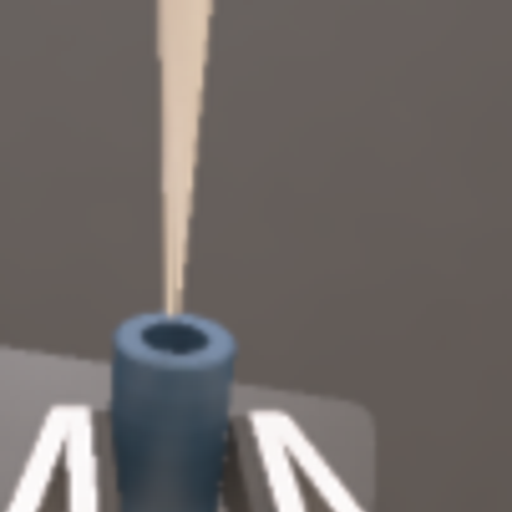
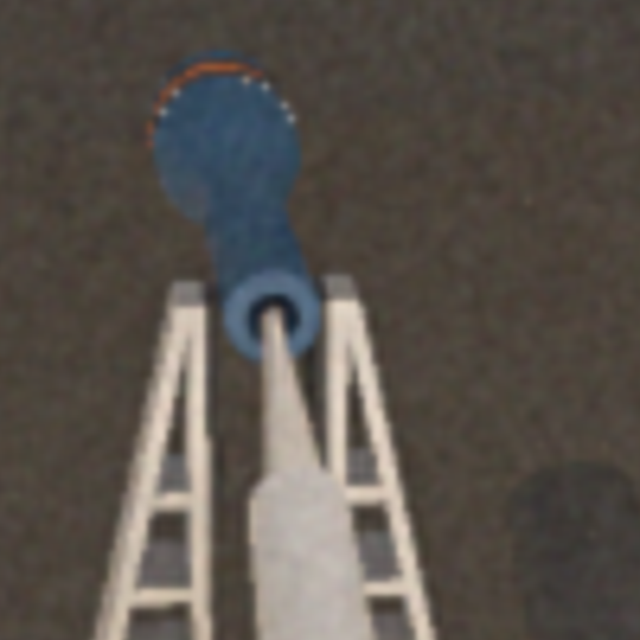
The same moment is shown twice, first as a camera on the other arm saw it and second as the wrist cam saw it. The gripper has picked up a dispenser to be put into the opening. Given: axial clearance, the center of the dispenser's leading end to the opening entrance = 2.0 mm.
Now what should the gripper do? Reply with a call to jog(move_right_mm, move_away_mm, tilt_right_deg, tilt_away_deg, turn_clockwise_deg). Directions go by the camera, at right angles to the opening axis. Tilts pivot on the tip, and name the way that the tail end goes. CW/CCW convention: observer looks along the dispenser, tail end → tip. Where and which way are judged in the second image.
jog(-0.1, 1.4, 3, -2, 0)
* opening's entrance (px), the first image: [175, 337]
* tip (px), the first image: [172, 312]
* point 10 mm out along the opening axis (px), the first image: [183, 242]
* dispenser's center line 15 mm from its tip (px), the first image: [178, 170]
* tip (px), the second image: [272, 314]
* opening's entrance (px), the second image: [273, 319]
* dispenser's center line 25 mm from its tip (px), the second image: [283, 399]
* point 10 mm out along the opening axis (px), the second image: [281, 347]
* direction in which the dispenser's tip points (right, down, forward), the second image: [0.02, -0.43, 0.90]
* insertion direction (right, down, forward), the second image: [-0.02, -0.40, 0.92]
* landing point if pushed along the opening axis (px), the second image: [270, 308]
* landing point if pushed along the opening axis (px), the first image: [170, 331]
